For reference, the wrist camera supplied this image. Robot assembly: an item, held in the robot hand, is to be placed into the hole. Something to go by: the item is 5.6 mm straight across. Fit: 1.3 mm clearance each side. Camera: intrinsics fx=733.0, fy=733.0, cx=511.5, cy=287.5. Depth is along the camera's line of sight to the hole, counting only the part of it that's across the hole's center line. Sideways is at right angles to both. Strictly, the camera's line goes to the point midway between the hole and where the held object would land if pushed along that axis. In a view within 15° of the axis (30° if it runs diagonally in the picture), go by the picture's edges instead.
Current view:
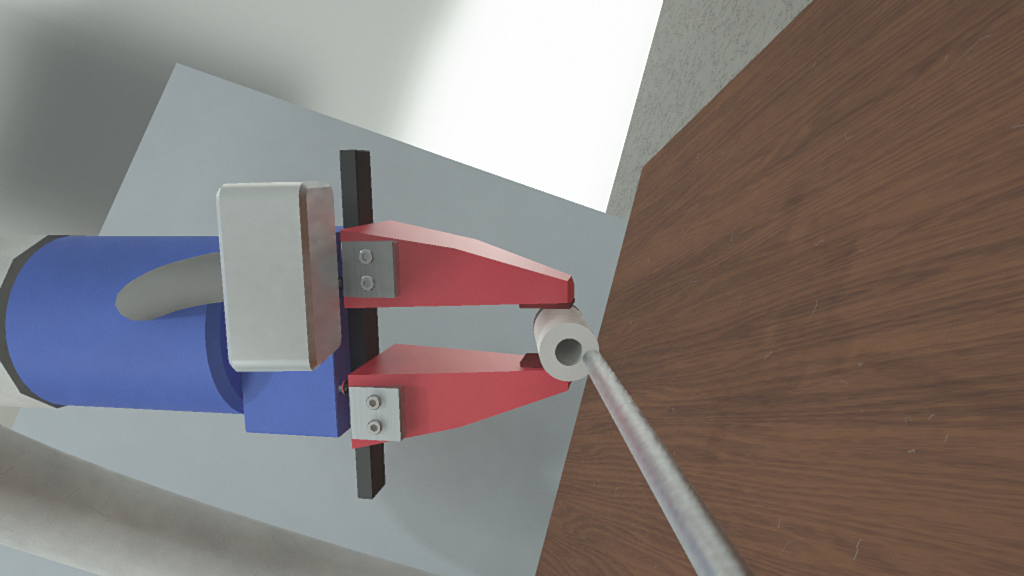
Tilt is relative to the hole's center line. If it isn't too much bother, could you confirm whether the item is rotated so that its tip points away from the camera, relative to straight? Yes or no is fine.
Yes

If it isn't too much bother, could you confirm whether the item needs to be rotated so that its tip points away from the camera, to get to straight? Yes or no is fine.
No

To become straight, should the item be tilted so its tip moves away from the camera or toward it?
It should be tilted so its tip moves toward the camera.

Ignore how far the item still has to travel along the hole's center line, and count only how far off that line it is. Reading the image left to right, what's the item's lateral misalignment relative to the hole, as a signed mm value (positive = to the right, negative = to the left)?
+5.1 mm

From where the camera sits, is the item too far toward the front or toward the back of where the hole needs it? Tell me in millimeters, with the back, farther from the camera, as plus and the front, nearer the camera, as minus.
+2.8 mm

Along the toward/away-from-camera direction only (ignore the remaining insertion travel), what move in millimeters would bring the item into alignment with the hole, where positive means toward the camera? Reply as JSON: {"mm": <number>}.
{"mm": 2.8}

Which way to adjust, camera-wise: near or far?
Near.
